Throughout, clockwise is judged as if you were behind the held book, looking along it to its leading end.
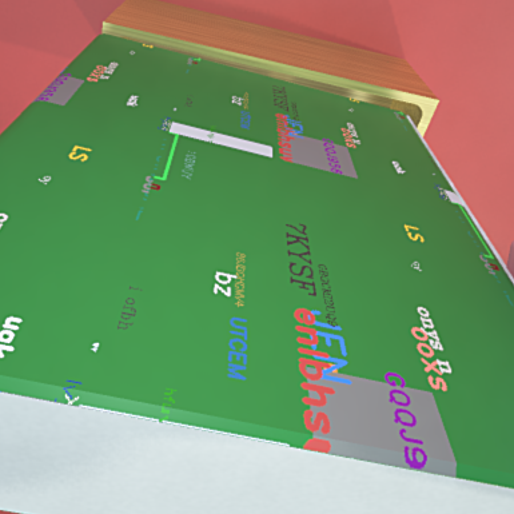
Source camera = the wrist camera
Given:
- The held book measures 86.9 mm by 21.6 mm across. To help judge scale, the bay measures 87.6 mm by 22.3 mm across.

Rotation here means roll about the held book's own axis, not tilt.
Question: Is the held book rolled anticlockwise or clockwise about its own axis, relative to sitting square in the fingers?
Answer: Clockwise
